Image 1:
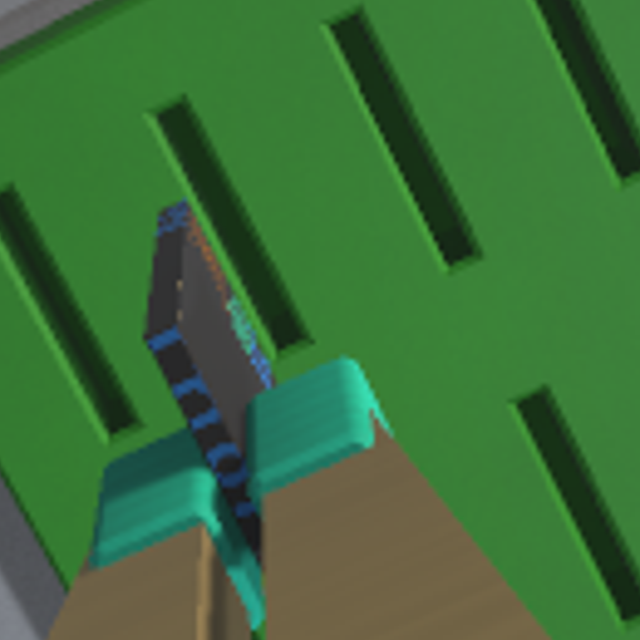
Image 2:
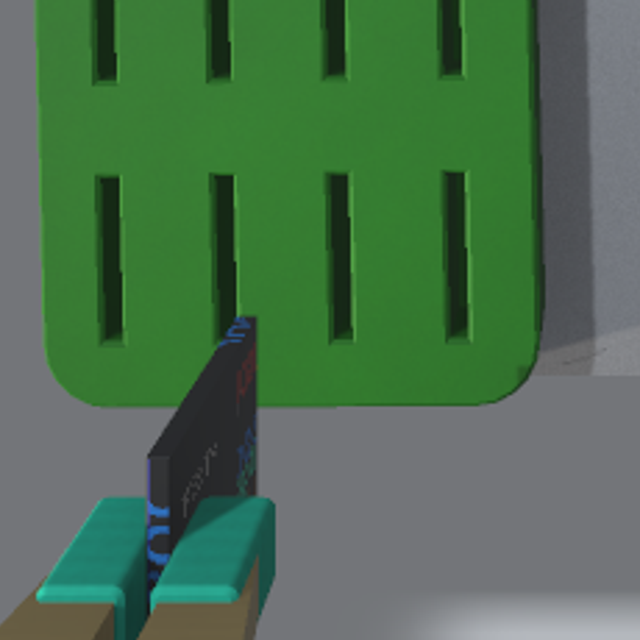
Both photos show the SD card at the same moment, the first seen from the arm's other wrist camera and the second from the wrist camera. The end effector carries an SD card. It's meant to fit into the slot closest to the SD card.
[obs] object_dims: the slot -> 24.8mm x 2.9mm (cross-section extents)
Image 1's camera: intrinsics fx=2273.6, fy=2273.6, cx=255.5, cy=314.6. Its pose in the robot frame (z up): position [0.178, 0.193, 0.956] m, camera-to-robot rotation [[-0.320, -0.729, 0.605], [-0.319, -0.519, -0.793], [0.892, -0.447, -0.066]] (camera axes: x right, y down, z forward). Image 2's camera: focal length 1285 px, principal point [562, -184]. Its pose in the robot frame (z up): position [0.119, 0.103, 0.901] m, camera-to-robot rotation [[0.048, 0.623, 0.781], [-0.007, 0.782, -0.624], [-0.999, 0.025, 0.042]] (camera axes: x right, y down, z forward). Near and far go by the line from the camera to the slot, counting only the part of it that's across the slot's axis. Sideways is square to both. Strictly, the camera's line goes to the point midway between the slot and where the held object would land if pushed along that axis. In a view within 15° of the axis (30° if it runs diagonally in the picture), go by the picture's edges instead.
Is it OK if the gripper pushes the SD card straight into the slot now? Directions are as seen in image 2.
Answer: No. Move the SD card 0.9 mm left and 1.3 mm to the near side. Then push it straight in.
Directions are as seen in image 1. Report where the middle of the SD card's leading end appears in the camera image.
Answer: [248, 355]
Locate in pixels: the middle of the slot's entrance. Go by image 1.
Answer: [230, 230]
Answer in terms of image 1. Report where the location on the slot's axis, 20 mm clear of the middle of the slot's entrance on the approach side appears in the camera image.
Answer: [240, 281]
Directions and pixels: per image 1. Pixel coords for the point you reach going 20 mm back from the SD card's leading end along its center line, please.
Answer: [251, 447]
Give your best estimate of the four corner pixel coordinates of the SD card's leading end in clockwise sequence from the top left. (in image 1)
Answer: [159, 210], [186, 197], [333, 496], [306, 508]
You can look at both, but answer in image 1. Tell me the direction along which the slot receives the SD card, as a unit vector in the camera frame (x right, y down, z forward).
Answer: [-0.05, -0.25, 0.97]
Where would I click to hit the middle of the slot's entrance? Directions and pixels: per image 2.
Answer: [340, 258]
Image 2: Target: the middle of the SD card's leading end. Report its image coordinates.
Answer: [248, 422]
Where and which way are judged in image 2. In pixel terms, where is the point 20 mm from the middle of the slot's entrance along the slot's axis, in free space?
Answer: [308, 309]
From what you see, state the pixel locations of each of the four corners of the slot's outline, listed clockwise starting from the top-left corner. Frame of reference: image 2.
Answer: [328, 175], [347, 175], [352, 341], [333, 341]
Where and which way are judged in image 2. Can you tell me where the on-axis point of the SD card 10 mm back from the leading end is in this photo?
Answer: [224, 467]
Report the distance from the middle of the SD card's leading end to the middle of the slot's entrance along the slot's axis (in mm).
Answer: 48.4 mm
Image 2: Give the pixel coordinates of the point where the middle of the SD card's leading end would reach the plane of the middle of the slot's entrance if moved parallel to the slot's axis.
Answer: [340, 268]
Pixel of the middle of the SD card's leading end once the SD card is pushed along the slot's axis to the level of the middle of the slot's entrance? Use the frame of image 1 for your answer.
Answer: [222, 215]
